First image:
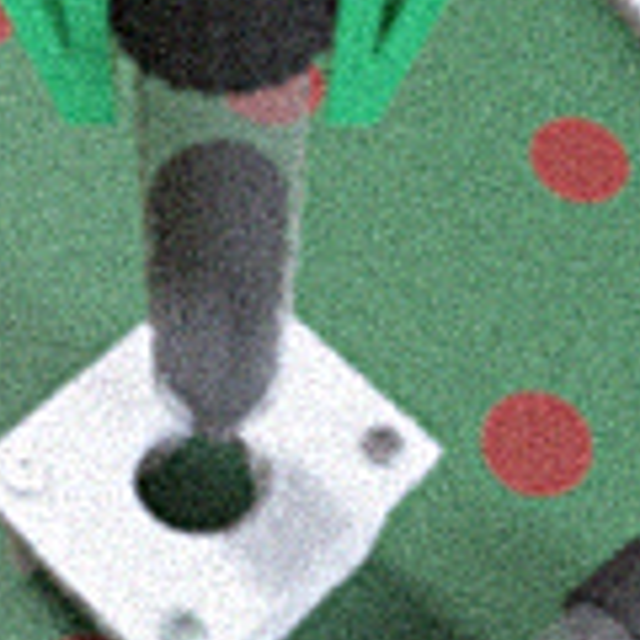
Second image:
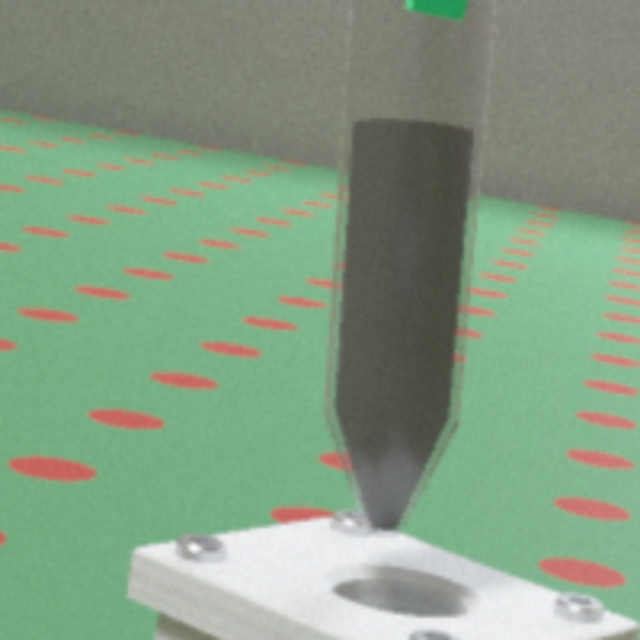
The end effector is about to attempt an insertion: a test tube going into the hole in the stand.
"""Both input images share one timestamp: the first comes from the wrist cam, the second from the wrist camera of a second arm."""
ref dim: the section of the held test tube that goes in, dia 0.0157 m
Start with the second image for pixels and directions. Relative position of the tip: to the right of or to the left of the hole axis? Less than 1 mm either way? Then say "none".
Left
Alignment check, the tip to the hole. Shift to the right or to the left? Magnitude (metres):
Right, 0.003 m
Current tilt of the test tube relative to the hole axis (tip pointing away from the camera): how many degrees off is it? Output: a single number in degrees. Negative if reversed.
4
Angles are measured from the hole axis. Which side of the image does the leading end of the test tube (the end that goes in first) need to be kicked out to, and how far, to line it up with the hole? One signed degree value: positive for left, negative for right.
5°
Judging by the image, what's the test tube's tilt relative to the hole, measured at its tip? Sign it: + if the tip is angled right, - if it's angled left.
5°
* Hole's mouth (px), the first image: (196, 471)
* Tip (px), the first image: (217, 430)
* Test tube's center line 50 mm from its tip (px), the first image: (220, 173)
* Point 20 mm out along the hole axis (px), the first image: (206, 404)
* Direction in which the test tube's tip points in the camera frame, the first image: [0.00, 0.64, 0.77]
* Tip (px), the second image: (382, 532)
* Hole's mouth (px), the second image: (401, 590)
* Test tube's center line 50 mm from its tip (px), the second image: (415, 102)
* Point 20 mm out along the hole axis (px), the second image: (429, 426)
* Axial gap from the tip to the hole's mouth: 0.006 m
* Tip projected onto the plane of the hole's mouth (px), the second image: (374, 581)
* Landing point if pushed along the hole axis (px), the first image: (214, 450)
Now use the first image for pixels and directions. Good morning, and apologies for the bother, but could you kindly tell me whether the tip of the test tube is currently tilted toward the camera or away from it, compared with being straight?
Toward
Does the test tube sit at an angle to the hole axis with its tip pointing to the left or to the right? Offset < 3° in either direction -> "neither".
Right
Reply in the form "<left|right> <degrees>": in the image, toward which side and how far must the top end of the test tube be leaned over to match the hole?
right 4
